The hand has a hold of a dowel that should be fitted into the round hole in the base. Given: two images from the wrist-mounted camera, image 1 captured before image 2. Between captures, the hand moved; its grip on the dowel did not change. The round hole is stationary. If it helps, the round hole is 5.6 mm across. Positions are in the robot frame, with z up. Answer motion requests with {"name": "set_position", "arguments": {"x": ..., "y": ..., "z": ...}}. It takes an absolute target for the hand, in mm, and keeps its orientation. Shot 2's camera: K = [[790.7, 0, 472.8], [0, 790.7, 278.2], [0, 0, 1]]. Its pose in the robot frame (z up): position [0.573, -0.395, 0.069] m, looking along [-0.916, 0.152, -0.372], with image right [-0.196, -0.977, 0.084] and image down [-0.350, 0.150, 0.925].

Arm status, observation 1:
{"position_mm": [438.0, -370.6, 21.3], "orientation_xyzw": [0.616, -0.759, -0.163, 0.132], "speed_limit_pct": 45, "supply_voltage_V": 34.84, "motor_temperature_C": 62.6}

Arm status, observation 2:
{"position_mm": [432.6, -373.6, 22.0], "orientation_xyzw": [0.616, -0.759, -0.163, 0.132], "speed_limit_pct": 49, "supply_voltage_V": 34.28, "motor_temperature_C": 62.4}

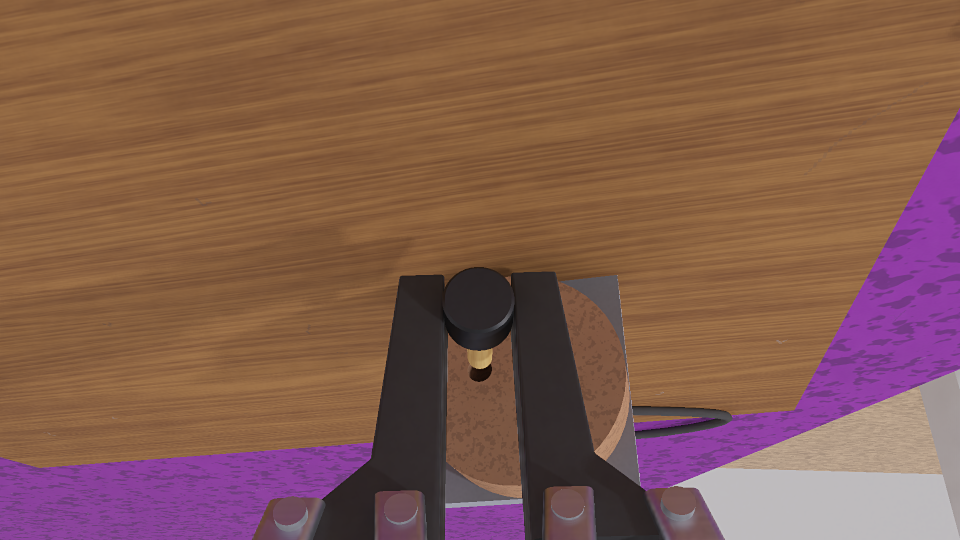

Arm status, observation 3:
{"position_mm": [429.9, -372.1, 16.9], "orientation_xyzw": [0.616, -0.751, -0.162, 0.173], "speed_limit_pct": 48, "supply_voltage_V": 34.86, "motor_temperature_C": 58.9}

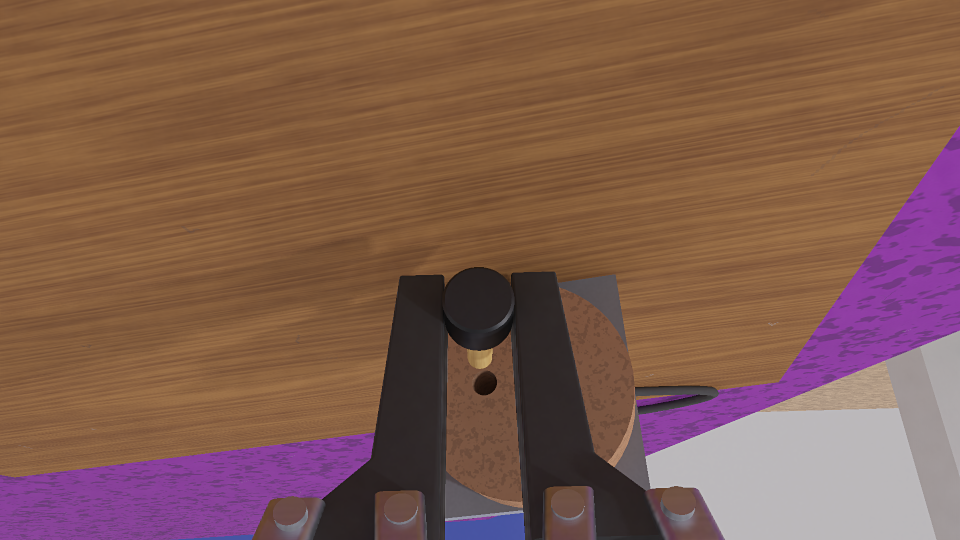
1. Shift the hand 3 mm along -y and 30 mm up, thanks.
{"name": "set_position", "arguments": {"x": 429.9, "y": -375.1, "z": 46.9}}
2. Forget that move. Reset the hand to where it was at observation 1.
{"name": "set_position", "arguments": {"x": 438.0, "y": -370.6, "z": 21.3}}
